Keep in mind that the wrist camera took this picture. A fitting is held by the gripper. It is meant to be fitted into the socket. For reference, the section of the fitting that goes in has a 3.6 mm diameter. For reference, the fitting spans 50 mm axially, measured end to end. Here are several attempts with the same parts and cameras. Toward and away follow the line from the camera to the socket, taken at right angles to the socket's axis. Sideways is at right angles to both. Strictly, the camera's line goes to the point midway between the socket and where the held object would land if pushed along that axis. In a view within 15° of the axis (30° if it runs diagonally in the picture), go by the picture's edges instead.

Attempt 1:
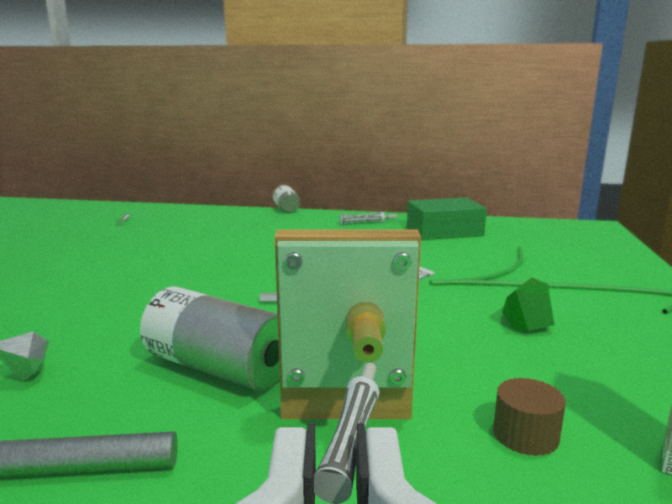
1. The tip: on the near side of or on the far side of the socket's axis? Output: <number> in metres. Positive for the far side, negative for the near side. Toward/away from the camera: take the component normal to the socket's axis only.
0.0000

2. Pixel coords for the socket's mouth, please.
(368,349)

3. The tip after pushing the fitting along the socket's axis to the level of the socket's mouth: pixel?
(368,349)

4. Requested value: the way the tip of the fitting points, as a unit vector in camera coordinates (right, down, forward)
[0.22, -0.32, 0.92]

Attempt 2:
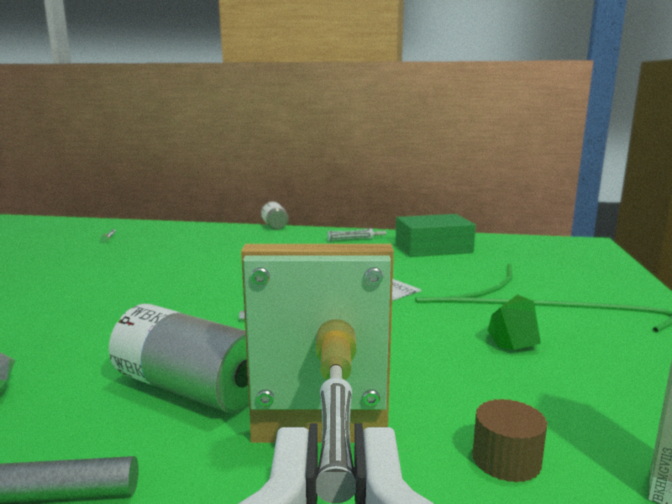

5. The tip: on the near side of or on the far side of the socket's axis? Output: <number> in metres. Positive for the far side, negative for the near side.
0.0000

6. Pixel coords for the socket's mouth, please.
(336,369)

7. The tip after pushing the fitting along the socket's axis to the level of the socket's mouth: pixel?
(336,369)

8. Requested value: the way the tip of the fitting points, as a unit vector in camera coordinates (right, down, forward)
[0.00, -0.29, 0.96]

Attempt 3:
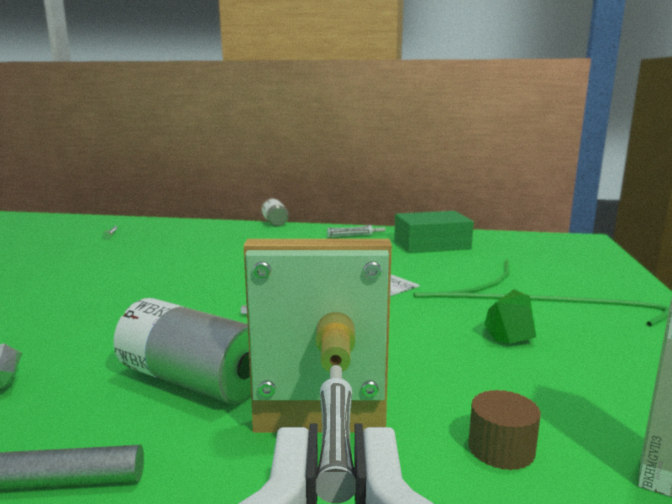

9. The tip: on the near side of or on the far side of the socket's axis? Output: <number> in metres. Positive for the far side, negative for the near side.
0.0000

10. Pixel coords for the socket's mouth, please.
(335,360)

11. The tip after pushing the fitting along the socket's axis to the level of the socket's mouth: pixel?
(335,360)

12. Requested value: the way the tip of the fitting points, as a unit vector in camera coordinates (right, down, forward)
[0.00, -0.29, 0.96]

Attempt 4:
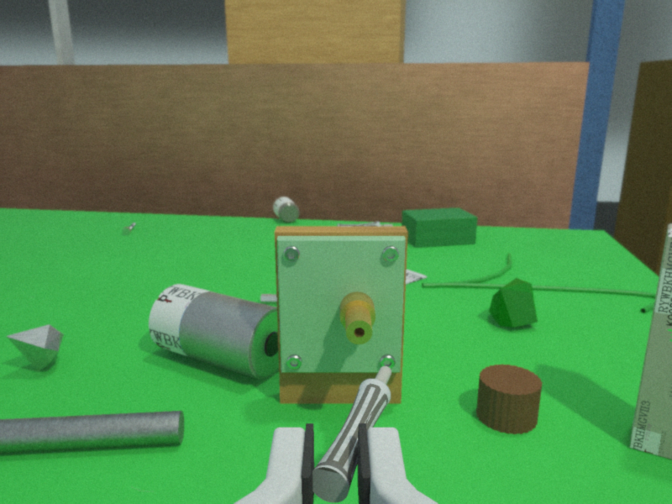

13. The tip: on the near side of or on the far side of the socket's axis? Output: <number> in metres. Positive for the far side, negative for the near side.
-0.0007

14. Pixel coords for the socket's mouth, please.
(359,332)

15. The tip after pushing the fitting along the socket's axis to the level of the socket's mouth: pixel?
(378,328)

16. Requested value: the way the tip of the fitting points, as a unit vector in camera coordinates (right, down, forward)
[0.33, -0.30, 0.90]

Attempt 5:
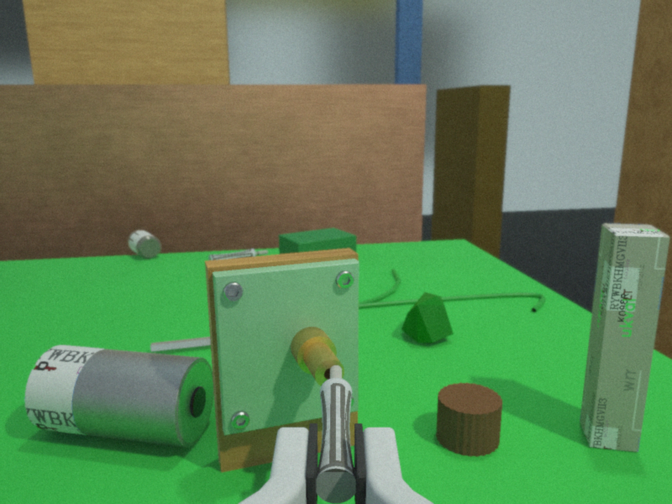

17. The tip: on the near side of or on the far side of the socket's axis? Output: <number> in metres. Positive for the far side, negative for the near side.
-0.0002

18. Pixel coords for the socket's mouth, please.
(329,373)

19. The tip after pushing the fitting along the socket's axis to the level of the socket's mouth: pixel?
(335,369)

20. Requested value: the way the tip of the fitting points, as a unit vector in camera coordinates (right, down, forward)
[0.00, -0.29, 0.96]

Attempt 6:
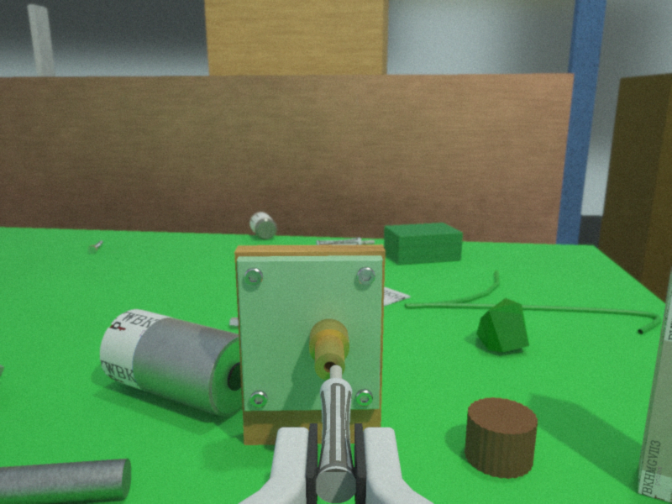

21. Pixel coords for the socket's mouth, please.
(329,367)

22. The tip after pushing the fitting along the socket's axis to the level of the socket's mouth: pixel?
(335,366)

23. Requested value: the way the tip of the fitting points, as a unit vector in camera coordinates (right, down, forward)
[0.00, -0.29, 0.96]
